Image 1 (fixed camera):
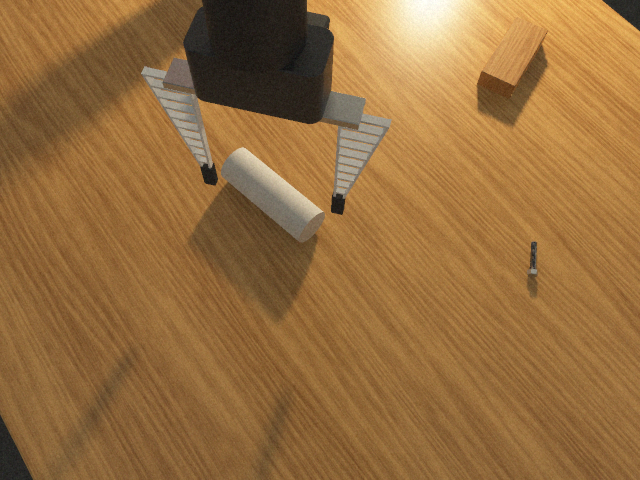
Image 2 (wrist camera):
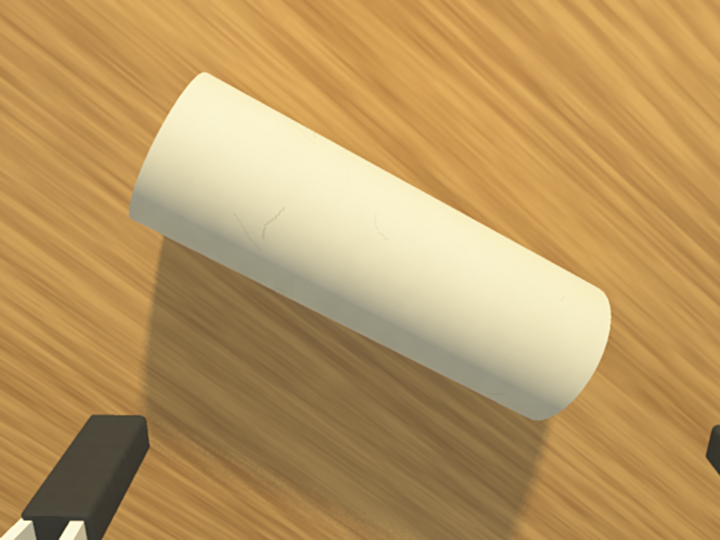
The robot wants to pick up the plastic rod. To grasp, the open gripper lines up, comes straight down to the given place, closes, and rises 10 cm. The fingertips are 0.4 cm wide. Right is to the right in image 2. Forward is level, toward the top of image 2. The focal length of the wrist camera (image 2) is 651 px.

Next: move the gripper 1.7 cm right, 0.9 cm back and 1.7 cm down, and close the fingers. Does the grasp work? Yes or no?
No
